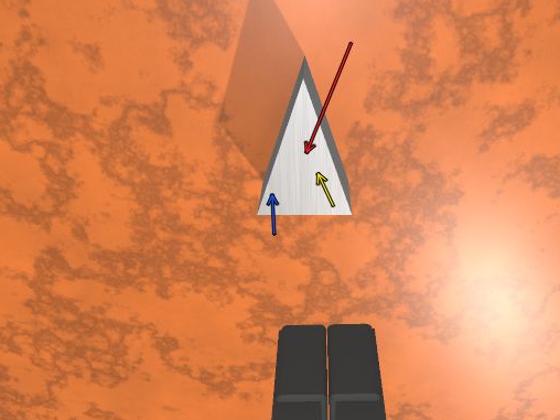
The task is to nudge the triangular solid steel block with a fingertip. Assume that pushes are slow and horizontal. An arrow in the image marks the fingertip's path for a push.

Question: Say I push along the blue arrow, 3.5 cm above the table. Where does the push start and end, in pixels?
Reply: From [274, 234] to [272, 195]

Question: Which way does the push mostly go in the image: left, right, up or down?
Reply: up

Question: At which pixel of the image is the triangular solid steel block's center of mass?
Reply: [304, 158]

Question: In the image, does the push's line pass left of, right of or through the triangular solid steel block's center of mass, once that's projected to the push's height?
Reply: Left of it

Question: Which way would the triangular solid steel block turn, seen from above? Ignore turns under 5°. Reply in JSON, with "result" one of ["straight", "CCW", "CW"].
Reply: {"result": "CW"}
